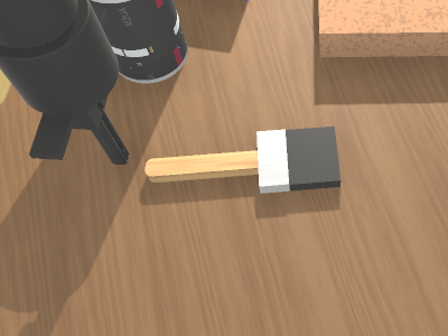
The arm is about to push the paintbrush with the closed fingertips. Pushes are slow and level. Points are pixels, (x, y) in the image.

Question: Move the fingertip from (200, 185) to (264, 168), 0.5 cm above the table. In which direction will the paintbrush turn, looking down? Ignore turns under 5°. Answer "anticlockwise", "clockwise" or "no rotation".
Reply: no rotation
